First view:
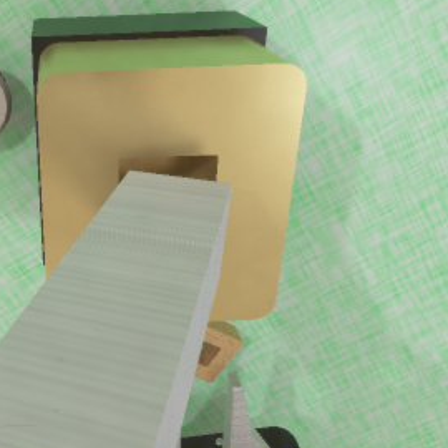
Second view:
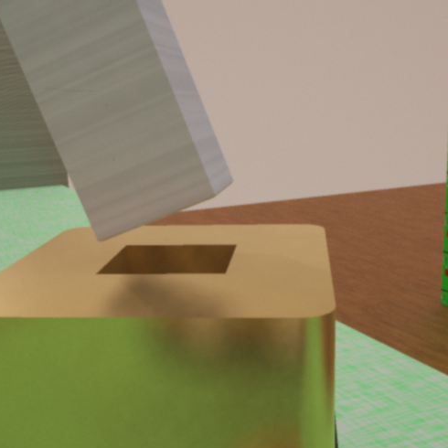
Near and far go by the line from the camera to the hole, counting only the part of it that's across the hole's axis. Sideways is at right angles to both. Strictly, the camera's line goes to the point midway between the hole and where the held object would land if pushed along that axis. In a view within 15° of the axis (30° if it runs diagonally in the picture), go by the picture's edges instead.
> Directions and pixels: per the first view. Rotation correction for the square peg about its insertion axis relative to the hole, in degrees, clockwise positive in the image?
-2
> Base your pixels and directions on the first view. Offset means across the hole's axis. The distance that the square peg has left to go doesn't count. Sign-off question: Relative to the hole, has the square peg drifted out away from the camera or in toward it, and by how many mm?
Out away from the camera, 1.7 mm
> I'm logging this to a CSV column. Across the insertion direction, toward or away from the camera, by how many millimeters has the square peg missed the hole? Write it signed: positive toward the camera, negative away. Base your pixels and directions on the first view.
-1.7
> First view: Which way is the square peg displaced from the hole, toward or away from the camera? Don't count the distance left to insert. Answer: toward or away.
away
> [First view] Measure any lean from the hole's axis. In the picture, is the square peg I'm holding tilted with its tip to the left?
No
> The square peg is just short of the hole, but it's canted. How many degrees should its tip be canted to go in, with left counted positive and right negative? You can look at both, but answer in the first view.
+18°
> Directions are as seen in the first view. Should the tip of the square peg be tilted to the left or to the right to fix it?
The tip should be tilted to the left.
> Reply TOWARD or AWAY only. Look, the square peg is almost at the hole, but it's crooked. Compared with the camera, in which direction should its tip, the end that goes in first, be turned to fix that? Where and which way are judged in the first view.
TOWARD
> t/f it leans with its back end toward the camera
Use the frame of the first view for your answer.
true
